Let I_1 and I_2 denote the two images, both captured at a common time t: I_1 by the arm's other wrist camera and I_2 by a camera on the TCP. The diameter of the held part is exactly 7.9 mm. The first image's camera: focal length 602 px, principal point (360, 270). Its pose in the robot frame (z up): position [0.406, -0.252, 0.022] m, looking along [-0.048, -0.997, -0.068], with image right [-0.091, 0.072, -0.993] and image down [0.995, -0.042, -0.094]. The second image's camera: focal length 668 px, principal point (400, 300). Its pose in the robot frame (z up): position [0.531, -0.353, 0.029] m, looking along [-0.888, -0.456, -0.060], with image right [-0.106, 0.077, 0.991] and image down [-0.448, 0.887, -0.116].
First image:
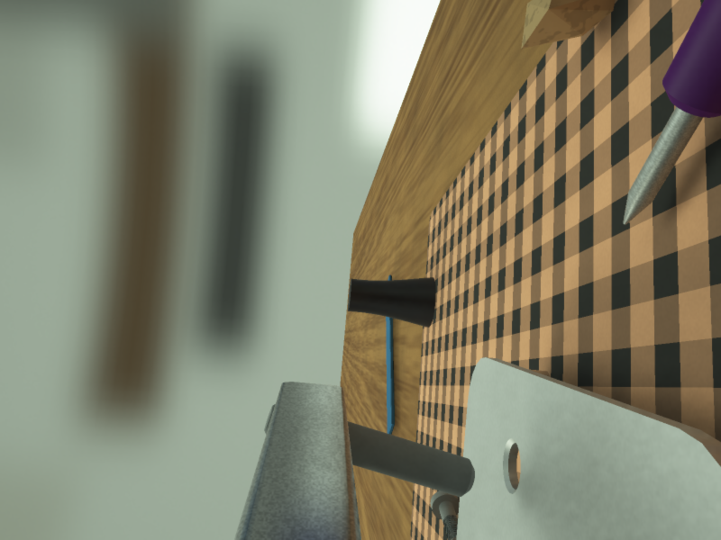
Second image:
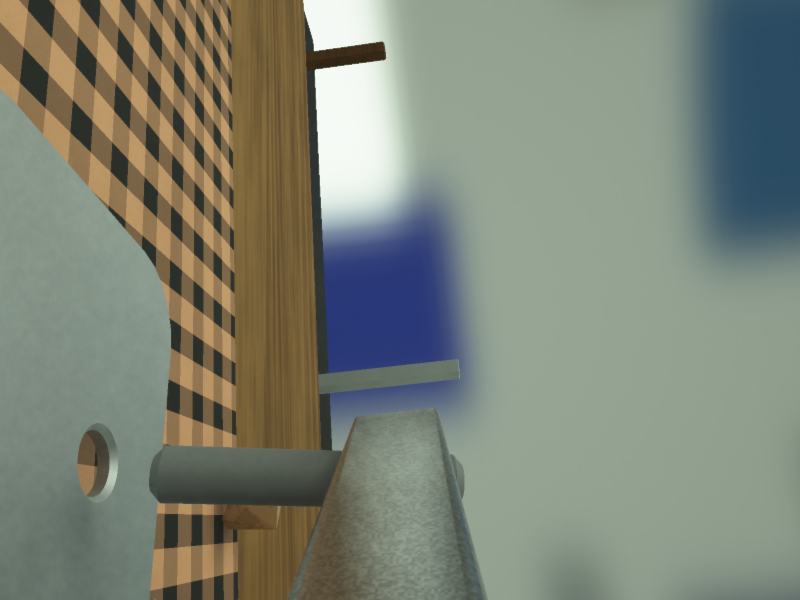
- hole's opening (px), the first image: (511, 465)

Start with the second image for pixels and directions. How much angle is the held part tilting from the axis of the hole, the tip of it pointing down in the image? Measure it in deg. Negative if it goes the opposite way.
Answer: -8

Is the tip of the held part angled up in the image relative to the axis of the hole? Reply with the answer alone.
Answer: yes
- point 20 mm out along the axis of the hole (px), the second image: (232, 448)
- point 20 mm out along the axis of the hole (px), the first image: (419, 459)
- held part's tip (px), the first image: (469, 479)
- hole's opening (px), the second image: (98, 462)

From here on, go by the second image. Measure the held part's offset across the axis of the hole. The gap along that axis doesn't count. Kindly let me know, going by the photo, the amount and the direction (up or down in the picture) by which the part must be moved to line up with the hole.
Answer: Up, 2.4 mm
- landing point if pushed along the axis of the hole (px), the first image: (515, 482)
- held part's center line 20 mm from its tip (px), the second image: (298, 477)

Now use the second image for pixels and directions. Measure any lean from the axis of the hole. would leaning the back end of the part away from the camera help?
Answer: no

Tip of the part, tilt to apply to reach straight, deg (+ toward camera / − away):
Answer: -12°

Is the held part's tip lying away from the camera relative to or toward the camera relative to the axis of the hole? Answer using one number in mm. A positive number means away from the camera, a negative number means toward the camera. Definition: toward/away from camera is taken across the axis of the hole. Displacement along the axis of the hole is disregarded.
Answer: -3.3

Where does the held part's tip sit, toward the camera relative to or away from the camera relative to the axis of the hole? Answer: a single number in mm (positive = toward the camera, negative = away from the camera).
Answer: 3.3
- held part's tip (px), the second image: (153, 473)
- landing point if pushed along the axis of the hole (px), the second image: (86, 480)

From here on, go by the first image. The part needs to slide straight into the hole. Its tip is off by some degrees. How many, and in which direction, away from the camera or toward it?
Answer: 8 degrees, away from the camera.

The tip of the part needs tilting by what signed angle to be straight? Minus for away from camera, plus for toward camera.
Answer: +8°
